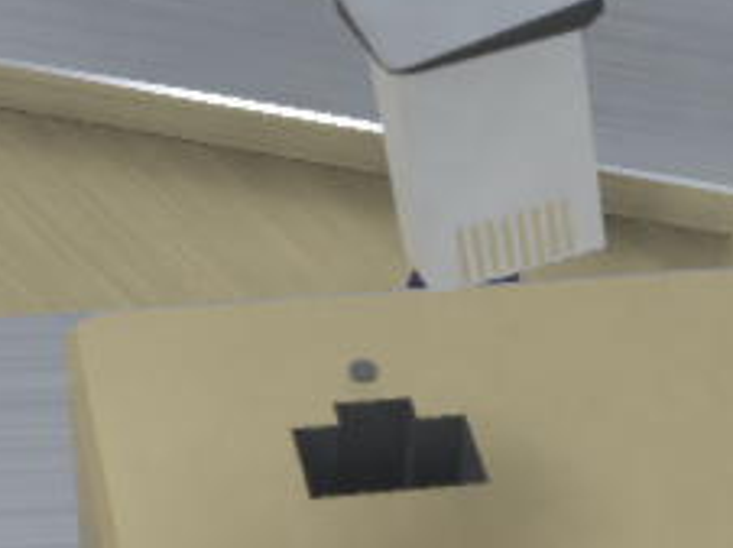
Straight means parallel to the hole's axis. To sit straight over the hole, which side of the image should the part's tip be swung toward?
Left

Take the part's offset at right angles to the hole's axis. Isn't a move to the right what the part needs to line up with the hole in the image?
No

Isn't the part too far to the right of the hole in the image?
Yes

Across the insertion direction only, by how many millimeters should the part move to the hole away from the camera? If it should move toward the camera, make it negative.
-8 mm

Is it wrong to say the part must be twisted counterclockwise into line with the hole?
Yes

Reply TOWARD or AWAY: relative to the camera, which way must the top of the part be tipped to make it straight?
TOWARD
